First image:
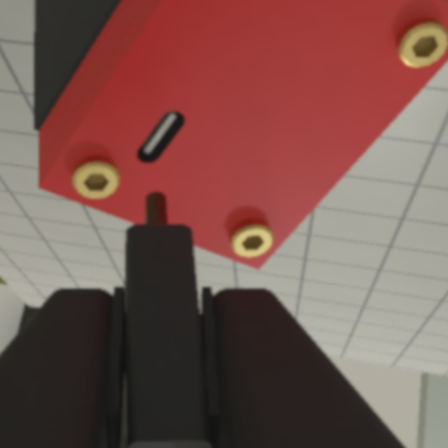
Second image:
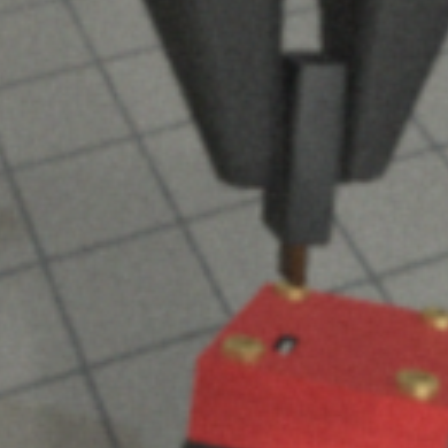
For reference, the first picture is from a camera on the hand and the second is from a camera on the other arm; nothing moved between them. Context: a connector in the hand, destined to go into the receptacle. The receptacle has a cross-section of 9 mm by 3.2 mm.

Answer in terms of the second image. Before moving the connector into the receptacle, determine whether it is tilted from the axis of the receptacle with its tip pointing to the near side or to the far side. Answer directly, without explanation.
Far side
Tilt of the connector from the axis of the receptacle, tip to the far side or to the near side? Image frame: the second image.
Far side
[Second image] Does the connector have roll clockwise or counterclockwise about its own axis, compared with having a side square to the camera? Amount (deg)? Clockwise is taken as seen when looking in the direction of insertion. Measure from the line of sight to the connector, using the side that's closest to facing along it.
Hard to tell from this view: somewhere between 4° clockwise and 25° counterclockwise. I'd look again from closer, or from another side.
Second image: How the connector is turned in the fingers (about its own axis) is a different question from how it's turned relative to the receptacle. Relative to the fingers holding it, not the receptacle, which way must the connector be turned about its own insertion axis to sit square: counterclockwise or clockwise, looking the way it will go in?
Counterclockwise
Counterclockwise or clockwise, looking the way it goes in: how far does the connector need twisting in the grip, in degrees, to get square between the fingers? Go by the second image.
counterclockwise, 3 degrees
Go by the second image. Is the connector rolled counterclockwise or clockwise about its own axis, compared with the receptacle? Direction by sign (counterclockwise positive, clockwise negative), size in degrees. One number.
+30
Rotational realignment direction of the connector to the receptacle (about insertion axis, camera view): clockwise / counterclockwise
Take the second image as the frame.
clockwise
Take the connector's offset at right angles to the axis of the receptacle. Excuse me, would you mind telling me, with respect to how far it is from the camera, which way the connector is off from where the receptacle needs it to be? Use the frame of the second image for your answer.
Too near the camera
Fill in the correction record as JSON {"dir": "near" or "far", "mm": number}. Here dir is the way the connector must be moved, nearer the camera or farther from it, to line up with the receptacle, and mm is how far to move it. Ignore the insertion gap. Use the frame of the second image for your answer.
{"dir": "far", "mm": 3.6}
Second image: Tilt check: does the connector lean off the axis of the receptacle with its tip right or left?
Right
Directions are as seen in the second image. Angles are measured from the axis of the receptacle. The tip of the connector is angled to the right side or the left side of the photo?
It is angled to the right side.
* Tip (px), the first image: (154, 215)
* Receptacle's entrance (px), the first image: (160, 137)
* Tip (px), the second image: (290, 279)
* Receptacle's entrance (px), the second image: (285, 343)
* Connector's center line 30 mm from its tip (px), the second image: (308, 77)
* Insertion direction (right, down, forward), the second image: [-0.12, 0.97, 0.21]
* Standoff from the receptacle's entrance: 11.0 mm
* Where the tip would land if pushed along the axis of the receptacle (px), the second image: (280, 350)
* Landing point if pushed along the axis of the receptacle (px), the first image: (145, 158)
